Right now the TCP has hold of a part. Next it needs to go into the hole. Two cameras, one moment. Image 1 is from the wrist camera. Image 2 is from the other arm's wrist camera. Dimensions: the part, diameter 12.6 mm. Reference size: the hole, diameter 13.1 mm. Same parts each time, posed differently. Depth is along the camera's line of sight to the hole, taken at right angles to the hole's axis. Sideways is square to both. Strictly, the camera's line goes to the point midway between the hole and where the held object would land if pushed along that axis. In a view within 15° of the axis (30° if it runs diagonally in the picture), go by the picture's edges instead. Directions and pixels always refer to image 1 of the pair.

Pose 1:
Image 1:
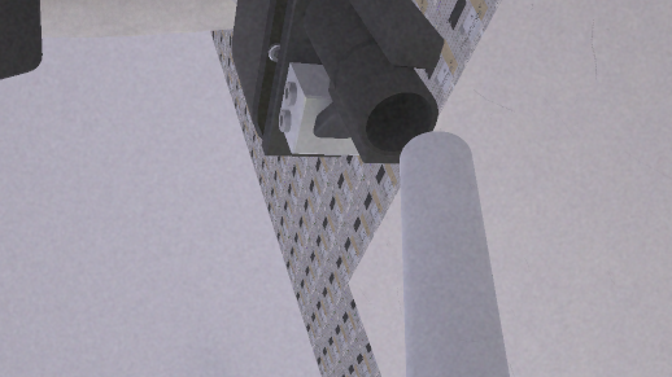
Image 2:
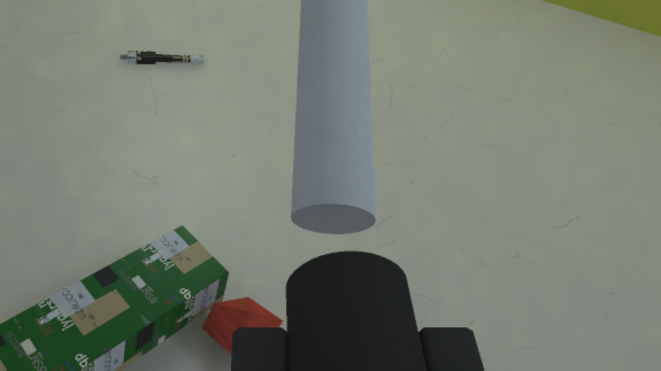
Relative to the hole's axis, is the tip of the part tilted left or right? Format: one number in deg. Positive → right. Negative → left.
15.9
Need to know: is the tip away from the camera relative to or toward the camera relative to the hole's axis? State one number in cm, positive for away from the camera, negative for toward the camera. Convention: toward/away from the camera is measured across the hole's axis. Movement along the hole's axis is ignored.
0.1
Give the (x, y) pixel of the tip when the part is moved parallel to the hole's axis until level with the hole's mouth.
(411, 121)
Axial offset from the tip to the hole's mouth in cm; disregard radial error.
1.2 cm

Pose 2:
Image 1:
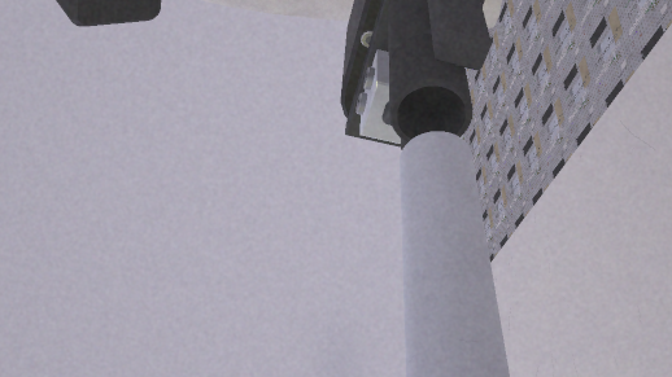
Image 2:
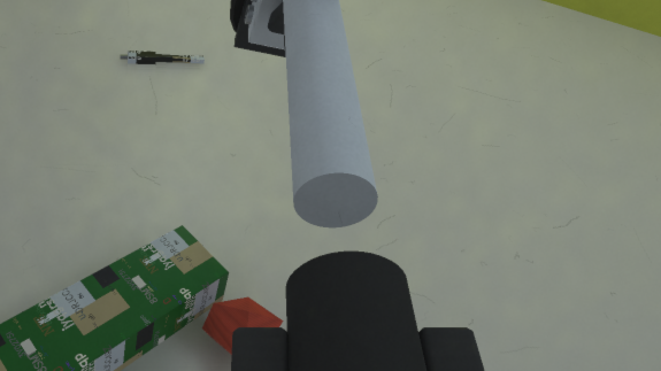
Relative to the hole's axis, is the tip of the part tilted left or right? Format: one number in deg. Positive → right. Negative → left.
0.0
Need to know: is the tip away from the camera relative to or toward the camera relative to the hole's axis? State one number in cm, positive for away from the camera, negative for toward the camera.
0.0
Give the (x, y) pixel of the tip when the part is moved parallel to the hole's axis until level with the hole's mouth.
(431, 115)
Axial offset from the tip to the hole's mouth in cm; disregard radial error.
1.4 cm

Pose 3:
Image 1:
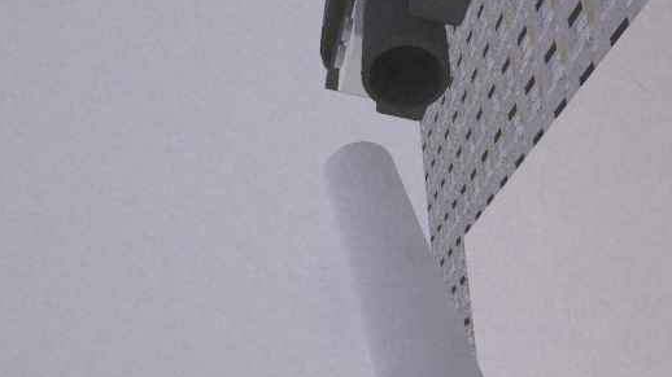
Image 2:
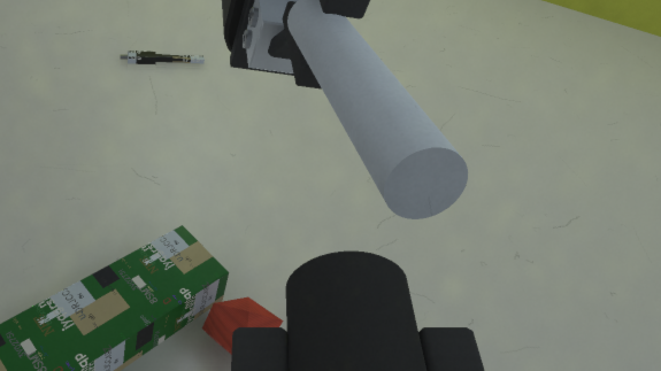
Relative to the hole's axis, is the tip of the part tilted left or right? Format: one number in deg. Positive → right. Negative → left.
-13.3
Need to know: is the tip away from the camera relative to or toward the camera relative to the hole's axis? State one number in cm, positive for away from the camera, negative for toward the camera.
1.1
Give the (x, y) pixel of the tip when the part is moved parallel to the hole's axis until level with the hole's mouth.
(360, 124)
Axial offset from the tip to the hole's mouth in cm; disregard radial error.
1.3 cm

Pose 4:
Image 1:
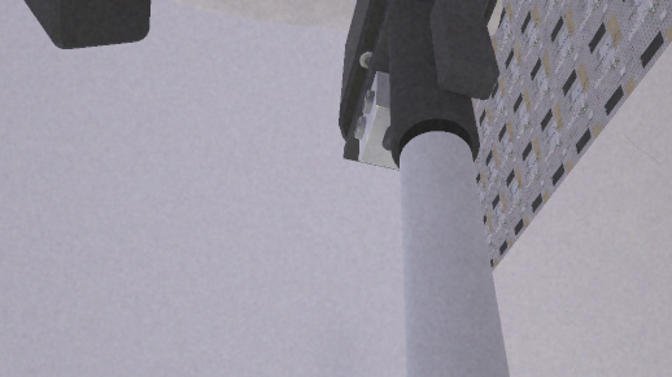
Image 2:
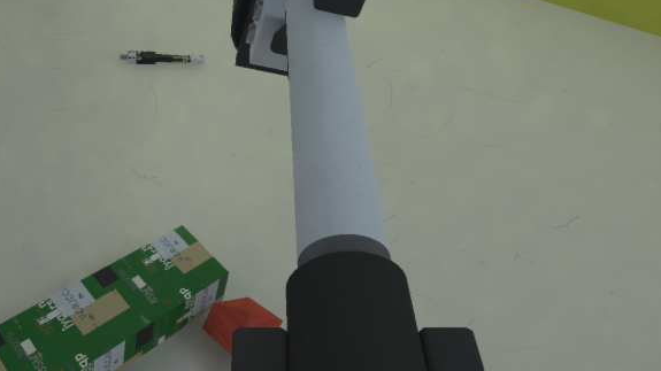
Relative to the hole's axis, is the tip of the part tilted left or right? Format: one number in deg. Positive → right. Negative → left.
0.2
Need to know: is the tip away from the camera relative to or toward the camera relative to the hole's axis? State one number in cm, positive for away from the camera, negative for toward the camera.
0.0
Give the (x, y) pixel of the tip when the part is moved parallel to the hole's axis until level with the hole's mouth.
(434, 149)
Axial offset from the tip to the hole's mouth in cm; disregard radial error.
0.3 cm
